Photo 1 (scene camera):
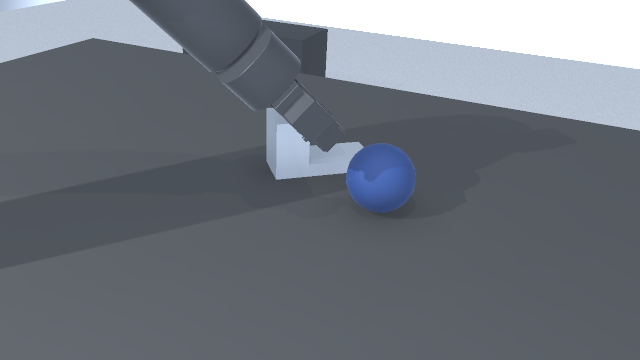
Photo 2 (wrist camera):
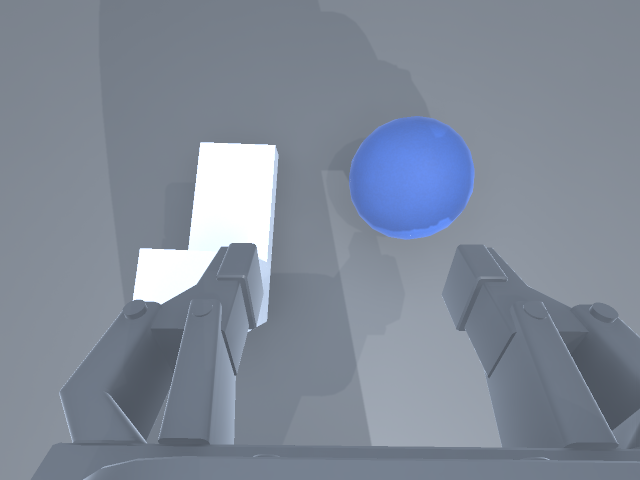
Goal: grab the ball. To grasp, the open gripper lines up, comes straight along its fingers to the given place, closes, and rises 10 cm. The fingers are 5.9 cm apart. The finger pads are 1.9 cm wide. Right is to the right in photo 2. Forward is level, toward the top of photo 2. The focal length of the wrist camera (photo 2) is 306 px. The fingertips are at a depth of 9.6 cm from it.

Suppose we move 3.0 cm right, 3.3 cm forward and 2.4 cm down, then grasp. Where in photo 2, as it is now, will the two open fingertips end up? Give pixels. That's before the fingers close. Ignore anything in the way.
(348, 193) and (493, 193)

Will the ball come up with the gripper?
No.
